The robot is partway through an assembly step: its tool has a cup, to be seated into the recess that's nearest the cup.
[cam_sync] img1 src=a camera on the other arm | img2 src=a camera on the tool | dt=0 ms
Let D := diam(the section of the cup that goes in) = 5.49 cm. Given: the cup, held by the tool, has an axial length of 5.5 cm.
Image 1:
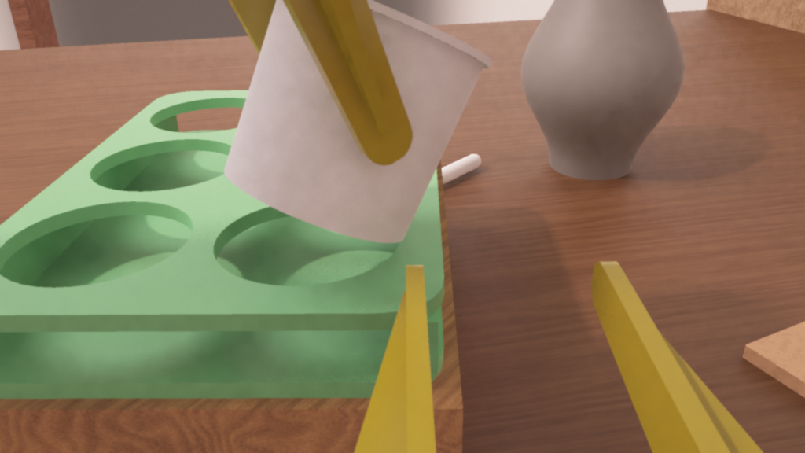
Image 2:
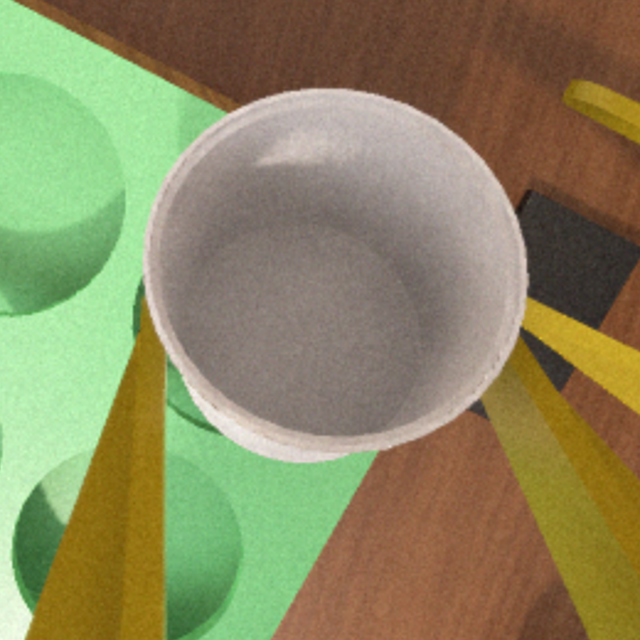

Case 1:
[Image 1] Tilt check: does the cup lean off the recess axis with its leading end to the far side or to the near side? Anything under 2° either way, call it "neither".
near side
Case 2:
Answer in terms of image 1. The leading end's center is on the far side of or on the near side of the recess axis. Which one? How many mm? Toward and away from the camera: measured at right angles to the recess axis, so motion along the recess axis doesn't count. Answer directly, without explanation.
near side, 8.3 mm
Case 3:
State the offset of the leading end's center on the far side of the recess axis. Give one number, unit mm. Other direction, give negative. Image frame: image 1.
-8.3
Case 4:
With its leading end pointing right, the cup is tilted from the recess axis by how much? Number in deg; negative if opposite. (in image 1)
-25
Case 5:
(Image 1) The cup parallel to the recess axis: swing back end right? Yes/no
no
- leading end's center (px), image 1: (316, 202)
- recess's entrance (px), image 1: (308, 237)
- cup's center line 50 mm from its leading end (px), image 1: (380, 37)
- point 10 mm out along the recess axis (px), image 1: (305, 208)
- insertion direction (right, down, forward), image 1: [0.02, 0.90, 0.45]
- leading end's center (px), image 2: (299, 336)
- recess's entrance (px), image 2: (252, 323)
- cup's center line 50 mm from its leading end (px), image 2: (328, 267)
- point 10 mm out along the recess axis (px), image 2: (256, 333)
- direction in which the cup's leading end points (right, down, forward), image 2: [0.04, 0.33, 0.94]
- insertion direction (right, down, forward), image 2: [0.00, -0.14, 0.99]
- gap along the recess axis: 15.4 mm
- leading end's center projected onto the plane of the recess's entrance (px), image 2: (290, 320)
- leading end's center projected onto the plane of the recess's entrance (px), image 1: (320, 249)
